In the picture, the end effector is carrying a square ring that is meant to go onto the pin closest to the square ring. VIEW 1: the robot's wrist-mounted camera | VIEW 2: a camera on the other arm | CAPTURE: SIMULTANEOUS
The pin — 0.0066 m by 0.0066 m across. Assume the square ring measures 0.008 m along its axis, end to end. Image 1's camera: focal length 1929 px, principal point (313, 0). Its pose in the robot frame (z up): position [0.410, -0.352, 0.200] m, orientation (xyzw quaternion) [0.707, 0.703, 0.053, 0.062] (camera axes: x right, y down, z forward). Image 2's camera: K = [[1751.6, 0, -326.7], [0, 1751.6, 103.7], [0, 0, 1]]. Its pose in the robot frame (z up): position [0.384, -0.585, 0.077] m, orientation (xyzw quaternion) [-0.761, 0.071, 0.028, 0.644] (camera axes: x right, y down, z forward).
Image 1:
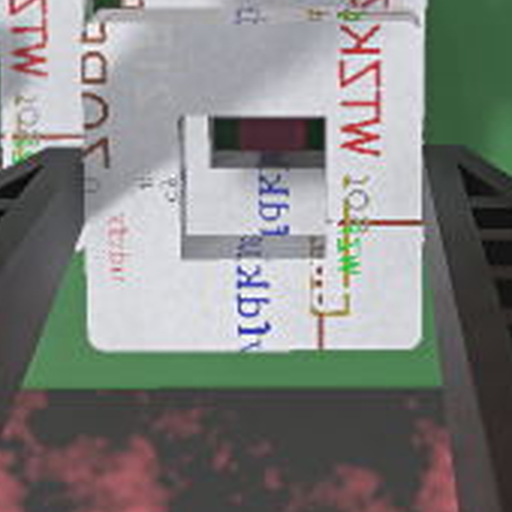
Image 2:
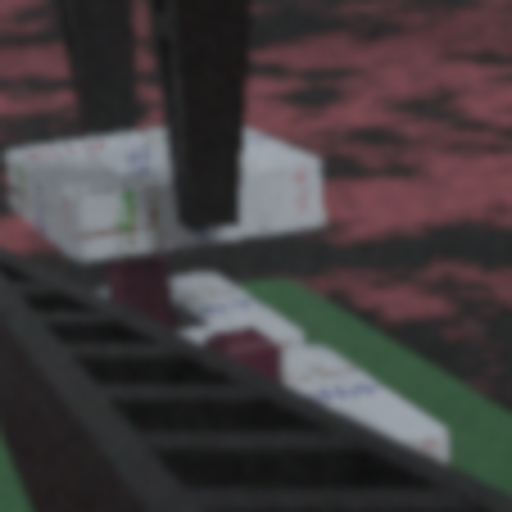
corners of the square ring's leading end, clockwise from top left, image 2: (10, 207), (229, 175), (328, 225), (77, 263)
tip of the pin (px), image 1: (271, 123)
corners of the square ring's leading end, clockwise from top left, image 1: (90, 7), (418, 6), (418, 321), (99, 322)
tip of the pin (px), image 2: (136, 257)
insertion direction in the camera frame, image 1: [0.01, -0.16, 0.99]
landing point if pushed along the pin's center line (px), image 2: (162, 256)
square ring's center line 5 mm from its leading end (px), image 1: (254, 179)
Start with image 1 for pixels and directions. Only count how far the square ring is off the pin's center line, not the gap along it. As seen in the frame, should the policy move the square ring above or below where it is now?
Above
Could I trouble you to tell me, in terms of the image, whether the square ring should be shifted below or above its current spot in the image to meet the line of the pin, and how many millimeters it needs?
Above, 3 mm
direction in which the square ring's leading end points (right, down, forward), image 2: [0.13, 0.98, 0.17]
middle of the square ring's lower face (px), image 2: (159, 216)
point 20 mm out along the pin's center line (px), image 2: (123, 113)
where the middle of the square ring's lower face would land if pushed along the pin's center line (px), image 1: (258, 153)
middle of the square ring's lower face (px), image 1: (256, 166)
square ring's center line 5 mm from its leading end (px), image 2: (155, 180)
